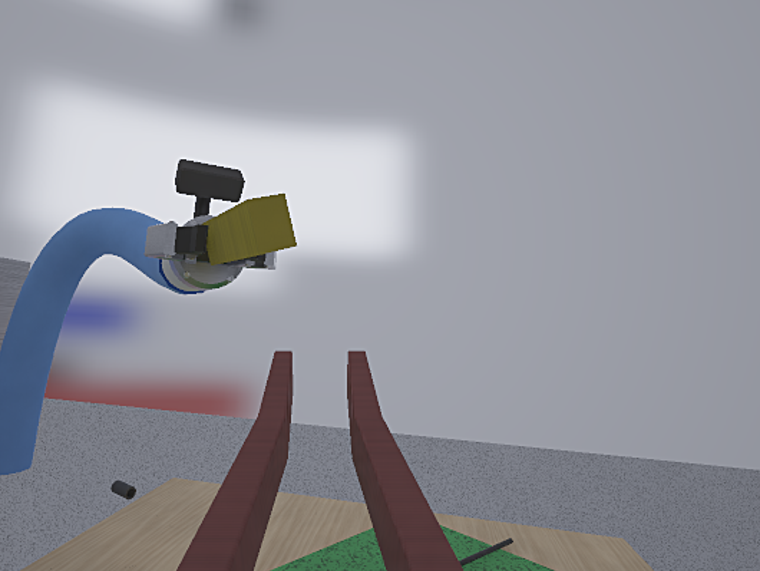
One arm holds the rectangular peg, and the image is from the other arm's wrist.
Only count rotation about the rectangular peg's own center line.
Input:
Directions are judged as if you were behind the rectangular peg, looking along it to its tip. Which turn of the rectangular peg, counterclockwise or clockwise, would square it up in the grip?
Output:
Counterclockwise
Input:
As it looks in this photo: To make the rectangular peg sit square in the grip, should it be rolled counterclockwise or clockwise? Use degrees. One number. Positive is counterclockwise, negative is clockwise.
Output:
-19
